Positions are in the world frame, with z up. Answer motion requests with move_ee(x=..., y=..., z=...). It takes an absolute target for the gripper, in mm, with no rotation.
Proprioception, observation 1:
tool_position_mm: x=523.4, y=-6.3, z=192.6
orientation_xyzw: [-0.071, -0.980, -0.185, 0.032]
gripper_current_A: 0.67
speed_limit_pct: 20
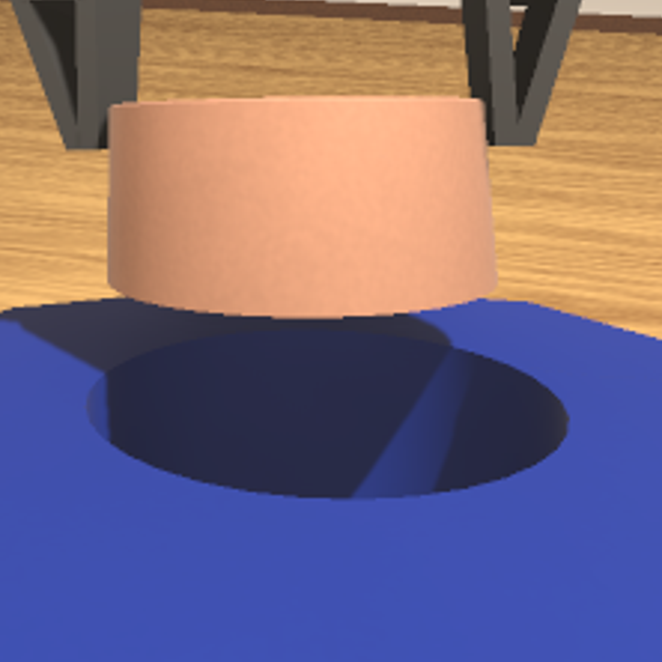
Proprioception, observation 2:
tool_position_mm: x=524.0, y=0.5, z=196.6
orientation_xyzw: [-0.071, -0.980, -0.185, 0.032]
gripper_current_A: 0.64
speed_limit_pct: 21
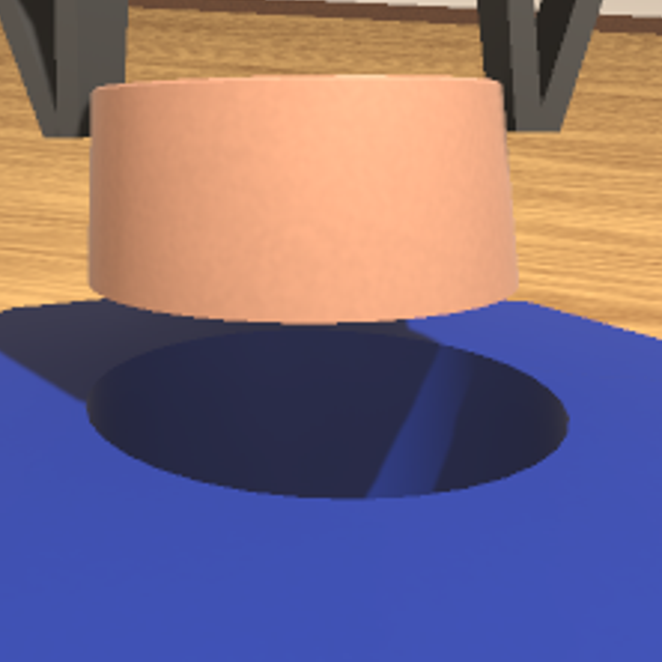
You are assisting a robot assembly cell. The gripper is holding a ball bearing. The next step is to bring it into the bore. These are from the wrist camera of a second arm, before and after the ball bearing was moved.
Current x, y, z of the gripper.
x=524.0, y=0.5, z=196.6
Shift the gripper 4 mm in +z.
move_ee(x=524.0, y=0.5, z=200.6)
